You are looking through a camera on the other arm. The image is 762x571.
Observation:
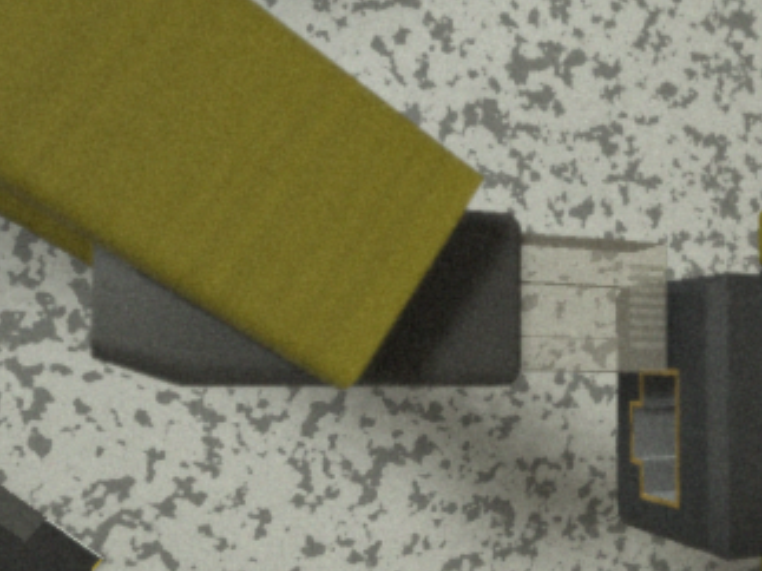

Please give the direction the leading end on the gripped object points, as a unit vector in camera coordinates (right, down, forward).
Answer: [0.89, 0.02, 0.46]

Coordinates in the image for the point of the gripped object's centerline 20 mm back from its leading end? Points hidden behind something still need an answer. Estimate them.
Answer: x=443, y=301

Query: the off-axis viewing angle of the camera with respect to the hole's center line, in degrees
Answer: 62°

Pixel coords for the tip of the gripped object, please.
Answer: x=651, y=310

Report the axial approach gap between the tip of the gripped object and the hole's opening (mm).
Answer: 1.7 mm

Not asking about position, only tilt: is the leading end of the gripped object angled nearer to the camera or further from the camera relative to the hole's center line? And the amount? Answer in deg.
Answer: further, 1°

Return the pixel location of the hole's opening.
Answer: x=659, y=435

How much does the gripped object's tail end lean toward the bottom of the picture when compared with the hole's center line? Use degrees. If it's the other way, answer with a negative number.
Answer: -1

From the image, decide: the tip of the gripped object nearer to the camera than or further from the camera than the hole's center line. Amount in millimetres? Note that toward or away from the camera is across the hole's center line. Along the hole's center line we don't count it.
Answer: nearer, 2.1 mm

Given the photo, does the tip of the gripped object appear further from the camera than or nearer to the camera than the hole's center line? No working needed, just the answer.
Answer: nearer

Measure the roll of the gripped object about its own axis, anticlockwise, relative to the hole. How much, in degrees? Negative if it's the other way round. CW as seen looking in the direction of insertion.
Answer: 2

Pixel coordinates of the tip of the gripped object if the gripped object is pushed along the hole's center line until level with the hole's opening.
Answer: x=667, y=310

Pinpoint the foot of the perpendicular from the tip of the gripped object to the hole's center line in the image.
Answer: x=643, y=436
